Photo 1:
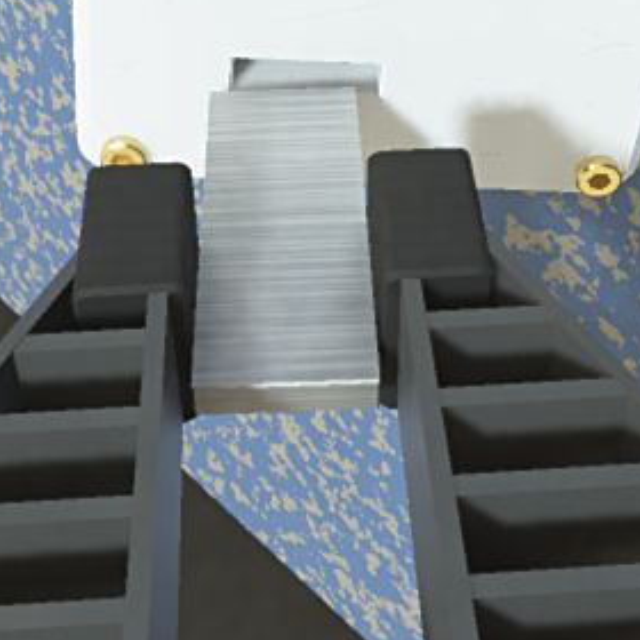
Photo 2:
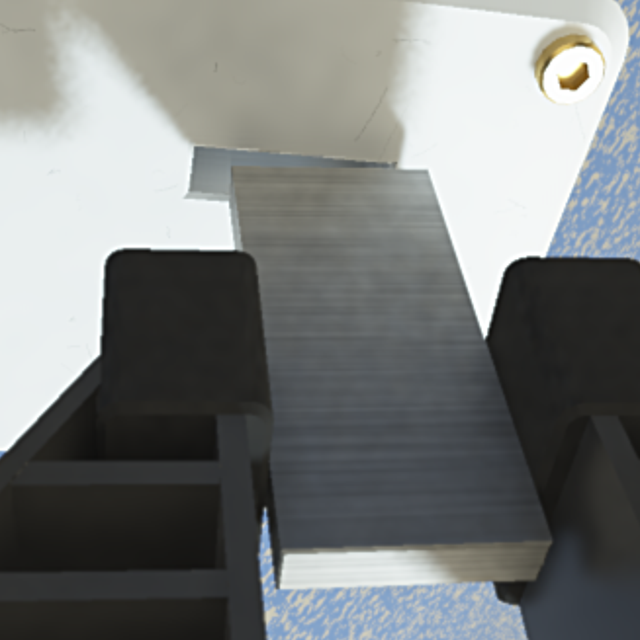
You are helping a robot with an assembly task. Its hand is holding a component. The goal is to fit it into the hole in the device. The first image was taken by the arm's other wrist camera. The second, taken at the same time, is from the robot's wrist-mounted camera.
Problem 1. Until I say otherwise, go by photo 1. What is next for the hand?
Swing the component's rear end 2° away from the camera, pivoting on its tip. Turn it 5° clockwise, as seen from its rear end. Move the component 0.0027 m right and 0.0011 m towards the camera. Then push it straight in.
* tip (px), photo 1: [282, 101]
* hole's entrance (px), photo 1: [307, 78]
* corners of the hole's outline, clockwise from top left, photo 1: [233, 60], [382, 66], [379, 95], [232, 89]
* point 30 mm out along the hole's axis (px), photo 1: [310, 300]
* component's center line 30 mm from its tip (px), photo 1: [285, 323]
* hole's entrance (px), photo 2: [289, 180]
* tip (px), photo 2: [327, 185]
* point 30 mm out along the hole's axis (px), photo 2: [349, 438]
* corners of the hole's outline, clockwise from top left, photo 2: [194, 148], [390, 166], [379, 209], [188, 194]
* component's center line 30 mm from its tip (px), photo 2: [391, 465]
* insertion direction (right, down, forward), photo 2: [-0.13, -0.70, 0.70]
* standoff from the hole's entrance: 0.0025 m
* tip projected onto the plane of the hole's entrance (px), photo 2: [323, 169]
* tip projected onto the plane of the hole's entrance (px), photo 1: [283, 86]
